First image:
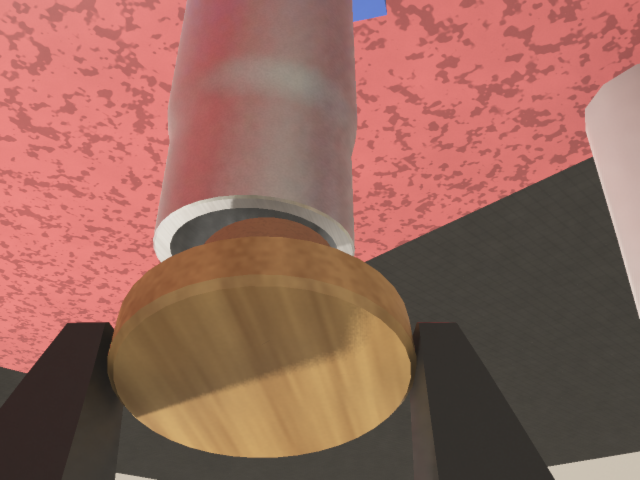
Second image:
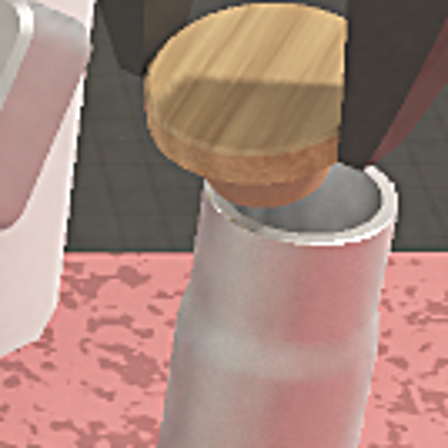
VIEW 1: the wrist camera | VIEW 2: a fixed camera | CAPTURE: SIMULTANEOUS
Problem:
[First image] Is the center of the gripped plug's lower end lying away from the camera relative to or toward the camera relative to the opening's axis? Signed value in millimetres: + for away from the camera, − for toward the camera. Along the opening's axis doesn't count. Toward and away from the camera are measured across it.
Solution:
-10
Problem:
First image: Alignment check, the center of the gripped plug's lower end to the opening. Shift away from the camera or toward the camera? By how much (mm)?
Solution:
Away, 10 mm
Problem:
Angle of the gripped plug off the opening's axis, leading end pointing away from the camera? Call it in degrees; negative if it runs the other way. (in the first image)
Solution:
15
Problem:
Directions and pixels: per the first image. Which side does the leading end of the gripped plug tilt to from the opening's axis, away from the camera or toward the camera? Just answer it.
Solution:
Away
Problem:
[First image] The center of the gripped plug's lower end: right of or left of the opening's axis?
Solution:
Right
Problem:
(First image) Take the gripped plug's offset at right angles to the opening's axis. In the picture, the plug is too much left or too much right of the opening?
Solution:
Too much right
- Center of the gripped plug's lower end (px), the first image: [267, 270]
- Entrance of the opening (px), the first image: [255, 255]
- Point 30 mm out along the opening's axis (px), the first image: [245, 409]
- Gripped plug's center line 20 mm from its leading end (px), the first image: [265, 365]
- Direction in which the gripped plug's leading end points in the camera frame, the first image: [-0.05, -0.68, 0.73]
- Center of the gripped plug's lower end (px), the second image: [267, 166]
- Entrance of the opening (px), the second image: [301, 190]
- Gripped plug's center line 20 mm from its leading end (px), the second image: [262, 88]
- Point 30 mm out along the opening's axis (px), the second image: [324, 58]
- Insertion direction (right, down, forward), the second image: [-0.03, 0.76, 0.65]
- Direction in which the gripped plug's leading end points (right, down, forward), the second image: [0.18, 0.64, 0.75]
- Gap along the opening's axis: 8 mm
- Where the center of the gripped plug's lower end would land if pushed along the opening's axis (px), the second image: [261, 201]
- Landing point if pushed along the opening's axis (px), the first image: [269, 229]
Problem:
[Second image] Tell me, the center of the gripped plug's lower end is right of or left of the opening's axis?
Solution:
Left
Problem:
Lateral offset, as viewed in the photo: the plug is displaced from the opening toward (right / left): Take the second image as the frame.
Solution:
Left
